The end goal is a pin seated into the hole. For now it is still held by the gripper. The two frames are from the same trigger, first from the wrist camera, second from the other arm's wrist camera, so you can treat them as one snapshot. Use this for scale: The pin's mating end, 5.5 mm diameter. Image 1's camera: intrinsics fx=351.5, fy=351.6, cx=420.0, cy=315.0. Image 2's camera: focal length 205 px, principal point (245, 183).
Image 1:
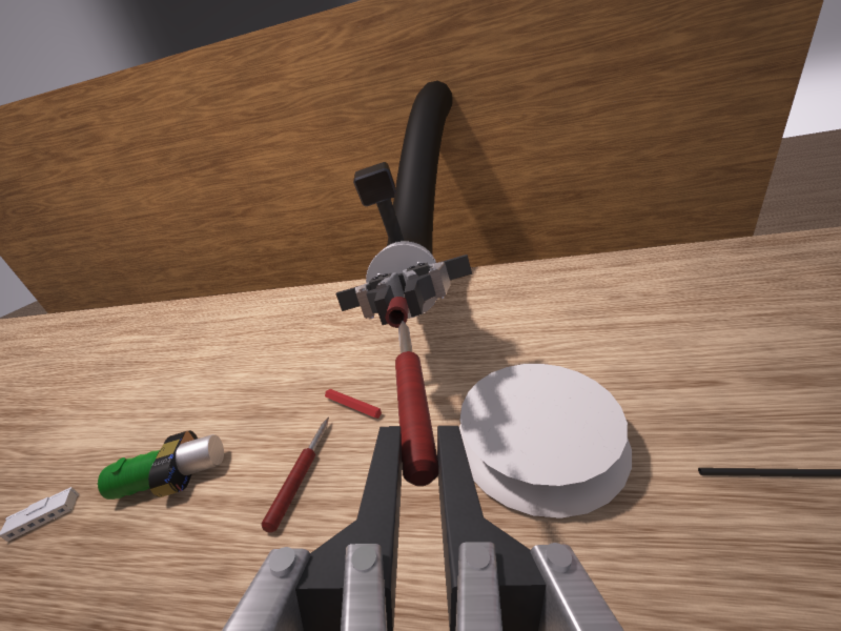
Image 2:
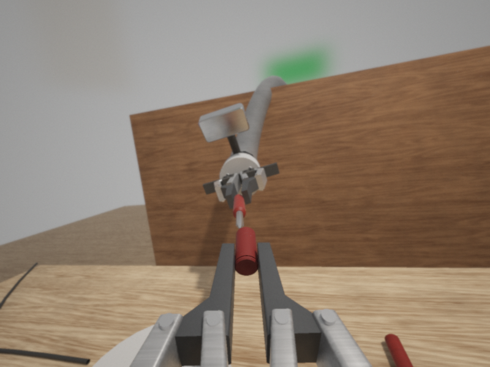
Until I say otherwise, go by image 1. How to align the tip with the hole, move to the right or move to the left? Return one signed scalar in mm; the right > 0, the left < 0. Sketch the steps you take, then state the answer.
Tip at (402, 321), hole at (396, 317)
Gap along the axis ≈ 8.7 mm
Pushed straight in, it lands at (403, 317)
Its miss has a component of 6.7 px to the right
Scale that way ≈ 1.86 px/mm
Offset = 6.7 / 1.86 = 3.6 mm
Answer: -3.6
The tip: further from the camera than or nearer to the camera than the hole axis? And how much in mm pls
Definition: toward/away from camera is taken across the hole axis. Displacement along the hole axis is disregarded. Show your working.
Image 1: tip at (402, 321), hole at (396, 317)
Image 2: tip at (240, 228), hole at (245, 235)
Let g be the gap along the axis, d the offset away from image 1's camera, and s the offset to the right in image 1
s ≈ 3.6 mm
In image 1 it looks 1.4 mm out along the axis: 0.27 g + 0.96 d - 0.03 s = 1.4
In image 2 it looks 4.4 mm out along the axis: 0.59 g - 0.72 d - 0.37 s = 4.4
Solving: g = 8.7 mm, d = -0.9 mm
Answer: 0.9 mm nearer
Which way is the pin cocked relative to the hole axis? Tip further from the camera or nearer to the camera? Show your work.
Tip at (402, 321)
50 mm back along its center line: (410, 383)
If it were straight, that would be at (397, 358)
The difference has a component of 23.6 px further from the camera
At about 2.41 px/mm, that's 23.6 / 2.41 = 9.8 mm
Its rear end leans asin(9.8 / 50) = 11° that way, so its tip points nearer to the camera
Answer: nearer
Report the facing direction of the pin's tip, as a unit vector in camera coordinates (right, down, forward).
[-0.10, -0.47, 0.88]
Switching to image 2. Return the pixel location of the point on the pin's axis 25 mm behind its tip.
(239, 217)
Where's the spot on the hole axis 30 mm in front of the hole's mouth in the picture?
(245, 211)
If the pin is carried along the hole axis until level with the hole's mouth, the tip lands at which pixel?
(239, 236)
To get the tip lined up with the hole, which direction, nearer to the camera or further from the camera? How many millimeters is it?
1.0 mm nearer
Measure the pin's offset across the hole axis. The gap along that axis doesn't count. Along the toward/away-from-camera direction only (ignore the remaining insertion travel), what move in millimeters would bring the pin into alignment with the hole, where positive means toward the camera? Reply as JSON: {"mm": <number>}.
{"mm": 1.0}
